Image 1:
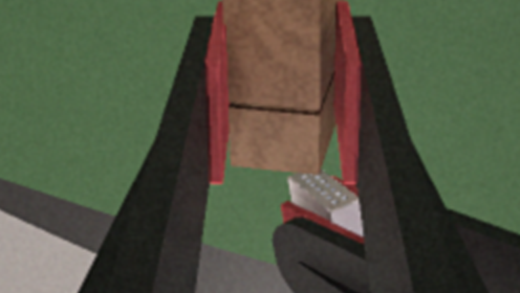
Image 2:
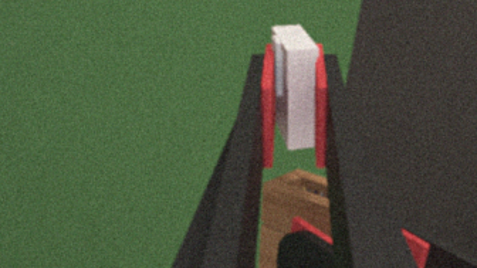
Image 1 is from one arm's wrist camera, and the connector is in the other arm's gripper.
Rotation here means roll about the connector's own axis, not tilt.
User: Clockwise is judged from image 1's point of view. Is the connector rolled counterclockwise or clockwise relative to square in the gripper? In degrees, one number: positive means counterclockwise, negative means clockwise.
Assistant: -12.4
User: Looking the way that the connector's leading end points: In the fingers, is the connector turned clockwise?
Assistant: no
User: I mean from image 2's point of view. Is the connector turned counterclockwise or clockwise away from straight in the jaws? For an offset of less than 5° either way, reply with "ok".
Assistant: counterclockwise
